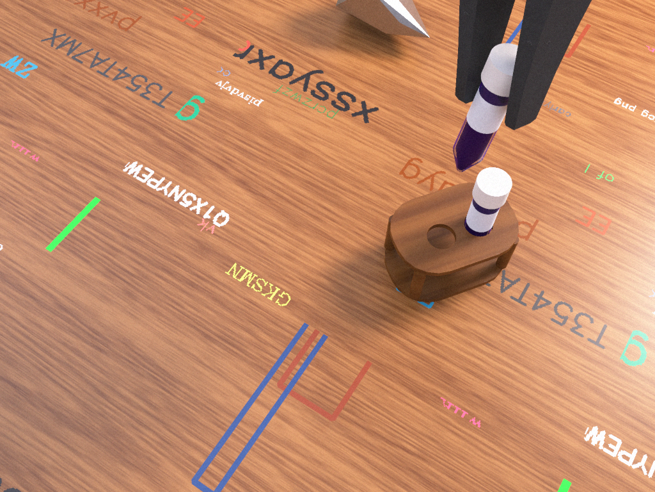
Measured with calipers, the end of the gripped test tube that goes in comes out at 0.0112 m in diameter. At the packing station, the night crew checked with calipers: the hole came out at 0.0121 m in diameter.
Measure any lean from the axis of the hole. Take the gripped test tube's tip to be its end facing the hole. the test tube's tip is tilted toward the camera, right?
yes

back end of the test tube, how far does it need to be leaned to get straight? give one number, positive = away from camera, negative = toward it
-3°

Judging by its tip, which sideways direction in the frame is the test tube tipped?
Left
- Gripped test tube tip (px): [460, 168]
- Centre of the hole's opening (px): [441, 236]
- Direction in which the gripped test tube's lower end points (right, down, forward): [-0.13, 0.51, 0.85]
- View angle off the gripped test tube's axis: 41 degrees
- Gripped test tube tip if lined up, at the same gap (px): [461, 170]
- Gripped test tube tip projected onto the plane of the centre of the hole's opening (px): [440, 235]
